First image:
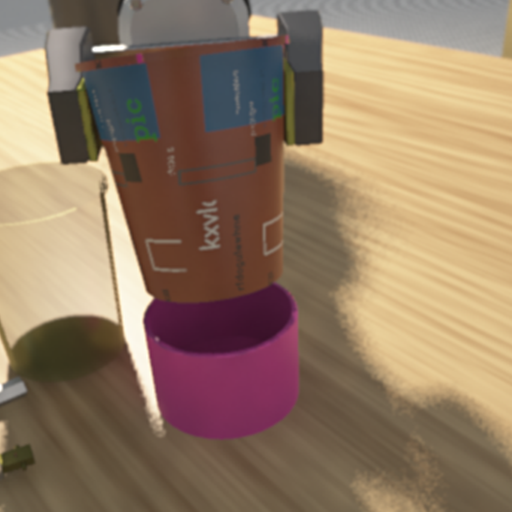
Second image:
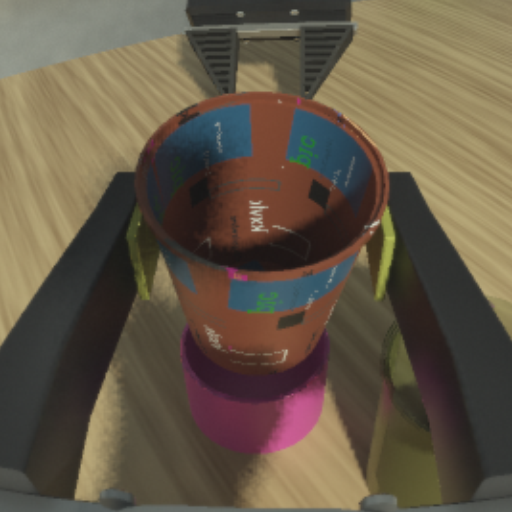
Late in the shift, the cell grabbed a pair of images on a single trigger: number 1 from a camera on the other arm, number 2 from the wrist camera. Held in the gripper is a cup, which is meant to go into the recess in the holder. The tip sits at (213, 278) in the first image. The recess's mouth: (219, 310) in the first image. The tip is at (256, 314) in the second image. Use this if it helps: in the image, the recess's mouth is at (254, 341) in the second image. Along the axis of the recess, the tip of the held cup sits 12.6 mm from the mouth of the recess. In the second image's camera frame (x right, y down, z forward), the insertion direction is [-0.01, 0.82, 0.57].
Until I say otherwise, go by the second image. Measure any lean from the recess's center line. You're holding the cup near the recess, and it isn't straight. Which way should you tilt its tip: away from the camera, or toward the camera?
toward

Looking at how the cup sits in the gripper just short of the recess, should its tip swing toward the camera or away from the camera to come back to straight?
Its tip should swing 12.7° toward the camera.
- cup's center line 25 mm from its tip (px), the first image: (202, 197)
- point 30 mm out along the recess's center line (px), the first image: (211, 225)
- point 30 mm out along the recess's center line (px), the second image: (252, 276)
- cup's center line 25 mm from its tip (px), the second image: (258, 270)
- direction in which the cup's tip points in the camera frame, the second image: [-0.05, 0.67, 0.74]
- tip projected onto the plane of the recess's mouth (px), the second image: (257, 339)
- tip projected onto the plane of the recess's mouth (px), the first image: (217, 312)

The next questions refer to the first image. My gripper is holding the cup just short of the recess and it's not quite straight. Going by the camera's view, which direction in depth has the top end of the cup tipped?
Away from the camera

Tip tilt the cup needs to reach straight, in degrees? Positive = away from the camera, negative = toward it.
+12.6°
